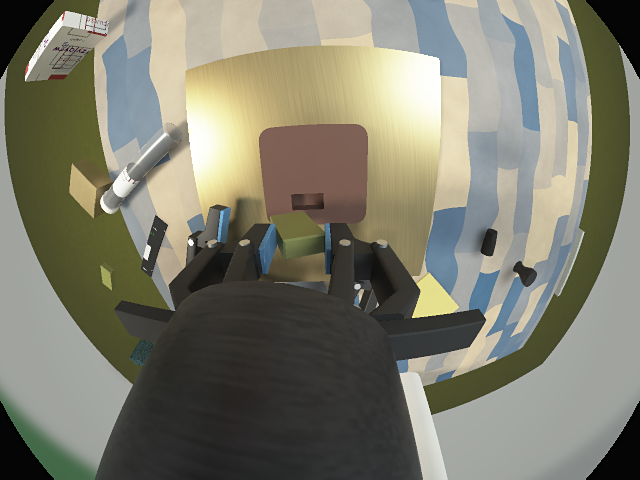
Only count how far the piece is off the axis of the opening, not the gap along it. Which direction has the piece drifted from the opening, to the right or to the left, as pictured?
It has drifted to the left.
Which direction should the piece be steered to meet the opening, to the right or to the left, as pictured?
It should be steered to the right.
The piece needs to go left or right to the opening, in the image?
Right
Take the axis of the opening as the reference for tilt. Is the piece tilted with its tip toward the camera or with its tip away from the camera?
It's tilted 8° with its tip away from the camera.
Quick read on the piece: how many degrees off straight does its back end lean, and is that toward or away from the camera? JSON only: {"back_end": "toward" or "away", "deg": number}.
{"back_end": "toward", "deg": 8}
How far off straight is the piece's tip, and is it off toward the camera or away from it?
8°, away from the camera
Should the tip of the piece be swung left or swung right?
It should be swung right.
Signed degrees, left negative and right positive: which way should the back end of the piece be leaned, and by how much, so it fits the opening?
-20°
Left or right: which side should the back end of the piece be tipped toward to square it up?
Left
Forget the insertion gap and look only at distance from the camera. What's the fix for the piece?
Move it toward the camera.
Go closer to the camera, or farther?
Closer.
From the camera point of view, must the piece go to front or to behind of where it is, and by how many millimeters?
To front, 9.3 mm
